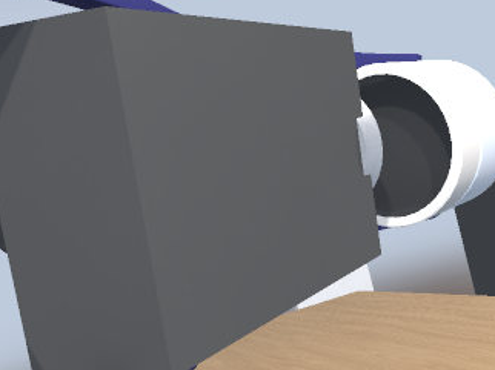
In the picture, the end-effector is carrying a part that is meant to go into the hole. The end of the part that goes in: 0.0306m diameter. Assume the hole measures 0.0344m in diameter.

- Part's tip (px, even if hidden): [339, 144]
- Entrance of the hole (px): [386, 146]
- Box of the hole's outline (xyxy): [327, 78, 448, 213]
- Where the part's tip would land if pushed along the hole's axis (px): [365, 138]
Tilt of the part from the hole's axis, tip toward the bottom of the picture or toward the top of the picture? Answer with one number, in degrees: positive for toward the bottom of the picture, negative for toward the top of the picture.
0
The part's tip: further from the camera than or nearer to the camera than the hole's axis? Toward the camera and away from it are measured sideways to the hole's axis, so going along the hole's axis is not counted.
Further
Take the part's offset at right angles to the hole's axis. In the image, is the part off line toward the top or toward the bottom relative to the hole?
Toward the top
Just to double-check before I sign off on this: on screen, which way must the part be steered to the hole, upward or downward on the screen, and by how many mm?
Downward, 3.1 mm
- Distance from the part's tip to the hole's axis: 6.1 mm
